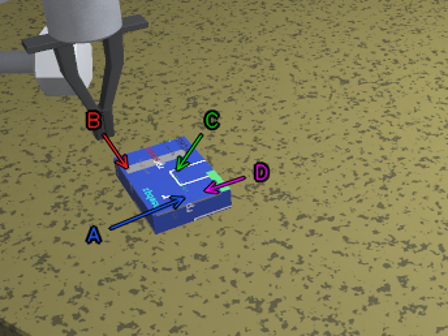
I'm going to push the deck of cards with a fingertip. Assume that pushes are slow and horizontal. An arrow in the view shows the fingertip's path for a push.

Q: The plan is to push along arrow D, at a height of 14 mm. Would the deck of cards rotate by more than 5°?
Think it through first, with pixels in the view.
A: The push goes from [243, 177] to [205, 190].
In the view, it goes mostly left.
The center of mass is at [171, 181]. Projected to the push's height, it's at [170, 177].
The push's line passes below the center of mass.
Pushing left, below the center of mass, turns it clockwise.
Answer: Yes
